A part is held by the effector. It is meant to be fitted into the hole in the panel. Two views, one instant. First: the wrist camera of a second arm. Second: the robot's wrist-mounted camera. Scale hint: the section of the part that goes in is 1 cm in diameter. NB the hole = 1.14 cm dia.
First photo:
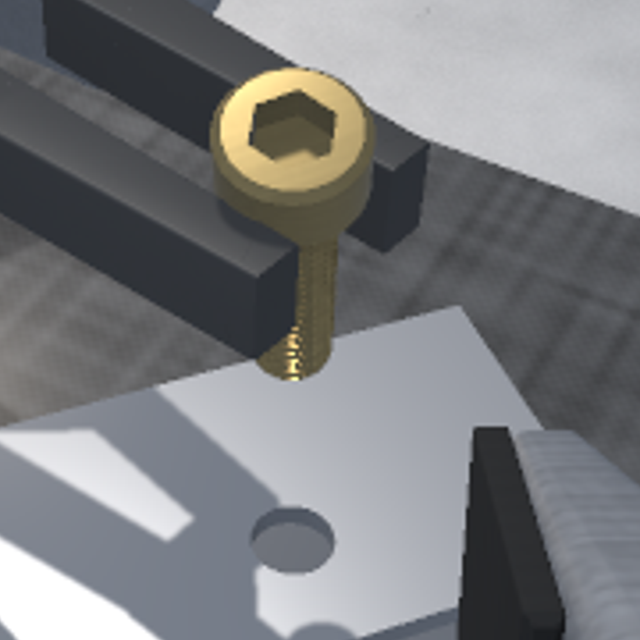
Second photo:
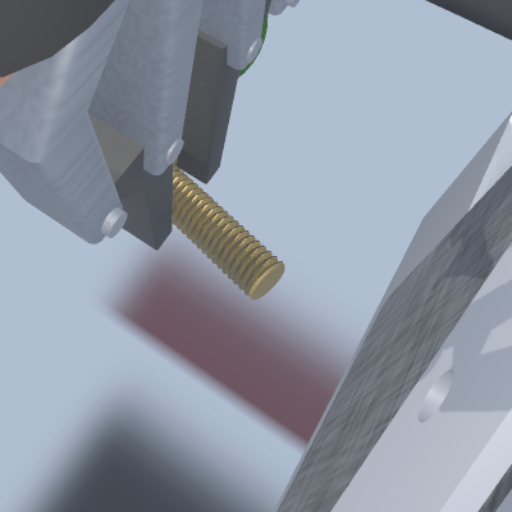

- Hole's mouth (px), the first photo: [292, 539]
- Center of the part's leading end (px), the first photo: [291, 345]
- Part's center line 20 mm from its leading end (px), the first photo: [291, 262]
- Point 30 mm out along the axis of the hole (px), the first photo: [303, 389]
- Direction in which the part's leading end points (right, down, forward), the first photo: [0.03, 0.46, 0.89]
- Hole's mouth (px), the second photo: [435, 395]
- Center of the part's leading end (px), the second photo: [268, 282]
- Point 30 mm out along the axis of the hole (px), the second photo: [295, 306]
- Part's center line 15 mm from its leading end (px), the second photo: [217, 234]
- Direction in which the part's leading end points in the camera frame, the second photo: [0.64, 0.61, -0.46]
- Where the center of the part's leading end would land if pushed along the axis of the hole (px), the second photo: [441, 392]
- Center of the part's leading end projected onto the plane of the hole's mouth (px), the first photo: [279, 534]
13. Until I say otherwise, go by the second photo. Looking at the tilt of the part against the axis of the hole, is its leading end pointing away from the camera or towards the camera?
Towards
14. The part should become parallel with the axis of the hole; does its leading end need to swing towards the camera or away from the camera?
Away
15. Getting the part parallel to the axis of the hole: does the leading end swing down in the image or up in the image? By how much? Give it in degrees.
11° up
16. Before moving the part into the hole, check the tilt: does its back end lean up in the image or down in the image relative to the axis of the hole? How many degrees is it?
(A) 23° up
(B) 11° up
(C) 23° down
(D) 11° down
B
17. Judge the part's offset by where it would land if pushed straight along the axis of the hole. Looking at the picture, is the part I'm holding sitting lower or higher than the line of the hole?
higher
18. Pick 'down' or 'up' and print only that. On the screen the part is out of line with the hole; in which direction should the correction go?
down
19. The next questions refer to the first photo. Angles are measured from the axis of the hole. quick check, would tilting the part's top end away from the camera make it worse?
no
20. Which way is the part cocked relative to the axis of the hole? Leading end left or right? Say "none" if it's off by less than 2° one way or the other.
none
